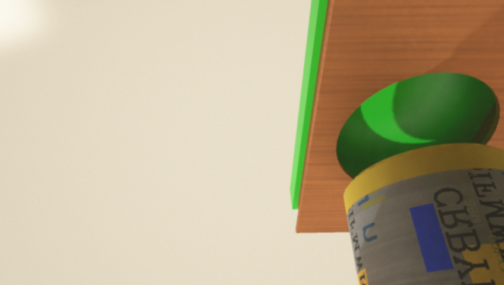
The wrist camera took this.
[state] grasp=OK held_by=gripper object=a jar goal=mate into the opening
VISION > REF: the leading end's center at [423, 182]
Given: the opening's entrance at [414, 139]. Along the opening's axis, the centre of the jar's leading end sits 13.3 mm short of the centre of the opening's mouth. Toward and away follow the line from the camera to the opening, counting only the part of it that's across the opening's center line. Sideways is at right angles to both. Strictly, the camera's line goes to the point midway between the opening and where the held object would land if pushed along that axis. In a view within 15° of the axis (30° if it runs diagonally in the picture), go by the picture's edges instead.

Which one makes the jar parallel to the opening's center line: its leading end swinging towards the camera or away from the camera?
away
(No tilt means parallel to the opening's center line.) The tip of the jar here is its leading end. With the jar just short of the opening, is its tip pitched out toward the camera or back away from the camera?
Out toward the camera
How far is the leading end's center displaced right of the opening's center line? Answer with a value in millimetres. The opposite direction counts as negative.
-3.4
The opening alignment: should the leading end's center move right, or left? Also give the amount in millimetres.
right, 3.4 mm
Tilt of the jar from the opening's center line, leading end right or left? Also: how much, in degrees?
right, 7.6°
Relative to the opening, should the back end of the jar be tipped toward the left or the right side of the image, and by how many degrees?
Toward the right side, 7.6 degrees
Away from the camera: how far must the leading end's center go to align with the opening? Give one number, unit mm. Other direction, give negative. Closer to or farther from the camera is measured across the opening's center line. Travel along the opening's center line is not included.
-6.0
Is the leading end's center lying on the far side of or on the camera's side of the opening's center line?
far side
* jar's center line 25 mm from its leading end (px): [447, 259]
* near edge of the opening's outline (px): [388, 86]
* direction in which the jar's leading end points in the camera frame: [-0.02, -0.85, 0.52]
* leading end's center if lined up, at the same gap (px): [429, 168]
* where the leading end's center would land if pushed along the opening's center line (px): [409, 153]
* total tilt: 14.0°
